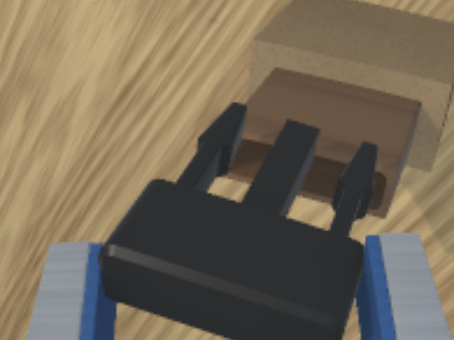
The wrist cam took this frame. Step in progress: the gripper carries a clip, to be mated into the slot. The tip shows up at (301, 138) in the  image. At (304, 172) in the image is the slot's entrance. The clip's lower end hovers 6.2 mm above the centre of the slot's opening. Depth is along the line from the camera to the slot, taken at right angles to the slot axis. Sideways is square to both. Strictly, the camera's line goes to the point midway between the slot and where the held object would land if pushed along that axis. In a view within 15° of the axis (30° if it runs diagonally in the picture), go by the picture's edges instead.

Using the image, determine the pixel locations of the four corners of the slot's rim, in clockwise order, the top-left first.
(228, 135), (388, 174), (380, 211), (226, 172)
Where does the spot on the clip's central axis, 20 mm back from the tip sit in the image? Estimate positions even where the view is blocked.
(269, 200)
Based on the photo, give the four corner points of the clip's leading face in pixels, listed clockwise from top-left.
(232, 101), (379, 145), (369, 177), (226, 133)
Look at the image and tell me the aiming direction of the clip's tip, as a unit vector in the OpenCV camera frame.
[0.30, -0.70, 0.65]
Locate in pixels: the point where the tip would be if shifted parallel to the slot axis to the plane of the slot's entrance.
(310, 124)
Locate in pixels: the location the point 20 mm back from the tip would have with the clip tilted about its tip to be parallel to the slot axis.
(265, 195)
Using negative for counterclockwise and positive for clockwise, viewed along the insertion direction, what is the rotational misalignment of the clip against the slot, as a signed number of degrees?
+5°
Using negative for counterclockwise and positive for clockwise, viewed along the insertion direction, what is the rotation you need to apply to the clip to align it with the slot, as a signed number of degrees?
-5°
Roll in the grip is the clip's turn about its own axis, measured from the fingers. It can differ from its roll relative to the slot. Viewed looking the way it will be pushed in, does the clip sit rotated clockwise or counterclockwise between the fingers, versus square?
clockwise
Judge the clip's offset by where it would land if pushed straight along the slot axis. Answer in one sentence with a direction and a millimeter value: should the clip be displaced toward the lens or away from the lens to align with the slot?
It should be displaced 9 mm away from the lens.
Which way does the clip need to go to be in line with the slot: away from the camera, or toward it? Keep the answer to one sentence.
It needs to go away from the camera.
